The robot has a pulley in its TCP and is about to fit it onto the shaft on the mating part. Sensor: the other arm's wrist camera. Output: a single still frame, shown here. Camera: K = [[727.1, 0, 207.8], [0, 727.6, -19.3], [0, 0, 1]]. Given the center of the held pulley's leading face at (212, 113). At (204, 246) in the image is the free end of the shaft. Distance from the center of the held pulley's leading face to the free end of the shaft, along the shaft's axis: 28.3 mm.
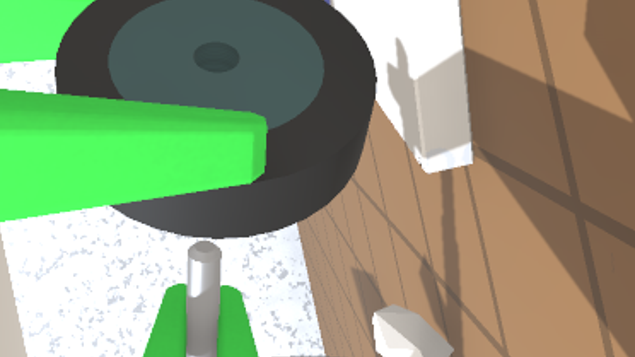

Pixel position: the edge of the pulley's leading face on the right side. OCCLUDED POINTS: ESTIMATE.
(361, 120)

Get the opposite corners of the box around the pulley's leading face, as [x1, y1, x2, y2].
[60, 21, 363, 241]

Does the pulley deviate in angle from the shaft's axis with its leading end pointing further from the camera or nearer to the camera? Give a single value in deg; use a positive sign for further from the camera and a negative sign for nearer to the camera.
20

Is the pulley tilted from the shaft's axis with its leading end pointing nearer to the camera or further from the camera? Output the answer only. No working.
Further

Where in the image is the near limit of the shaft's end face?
(204, 252)

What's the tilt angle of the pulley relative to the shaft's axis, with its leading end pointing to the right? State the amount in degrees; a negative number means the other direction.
-1

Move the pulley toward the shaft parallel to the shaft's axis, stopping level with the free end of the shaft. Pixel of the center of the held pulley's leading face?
(207, 282)

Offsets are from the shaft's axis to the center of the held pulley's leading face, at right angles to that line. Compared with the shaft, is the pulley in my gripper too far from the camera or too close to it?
It's too close to the camera.

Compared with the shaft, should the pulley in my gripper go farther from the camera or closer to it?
It should go farther from the camera.

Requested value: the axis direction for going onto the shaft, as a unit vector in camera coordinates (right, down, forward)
[-0.03, 0.97, 0.25]
